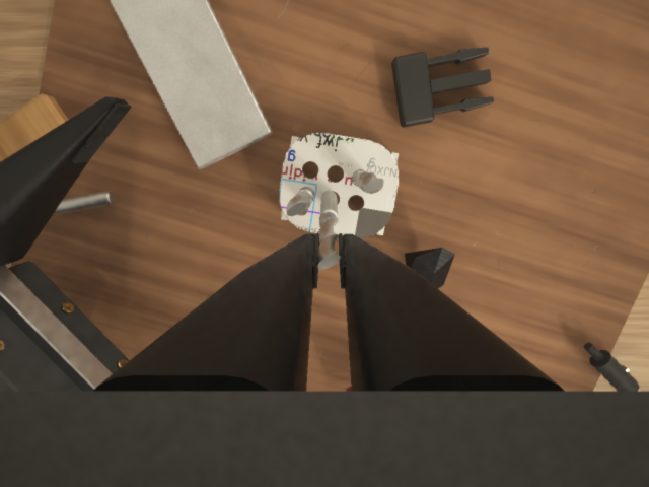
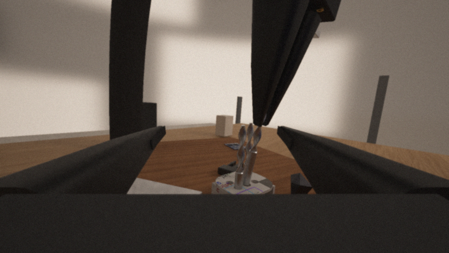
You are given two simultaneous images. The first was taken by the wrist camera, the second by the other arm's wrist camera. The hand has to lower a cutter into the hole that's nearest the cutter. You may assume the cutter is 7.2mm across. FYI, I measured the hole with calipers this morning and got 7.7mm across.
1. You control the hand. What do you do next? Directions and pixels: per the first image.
Swing the cutter's rear end 9° toward the top of the picture, pivoting on its leading end. Shift the cutter 0.11 cm right and 0.08 cm toward the bottom of the picture. Then push it straight in.
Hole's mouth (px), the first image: (331, 199)
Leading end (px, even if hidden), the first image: (329, 197)
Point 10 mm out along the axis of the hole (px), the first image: (331, 201)
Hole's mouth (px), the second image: (246, 184)
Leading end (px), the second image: (245, 183)
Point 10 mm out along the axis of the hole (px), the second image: (247, 174)
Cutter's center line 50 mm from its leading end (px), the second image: (257, 133)
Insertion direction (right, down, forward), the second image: [-0.06, 0.99, 0.15]
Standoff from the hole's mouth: 0.06 cm
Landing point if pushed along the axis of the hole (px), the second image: (245, 184)
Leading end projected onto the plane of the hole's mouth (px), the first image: (329, 197)
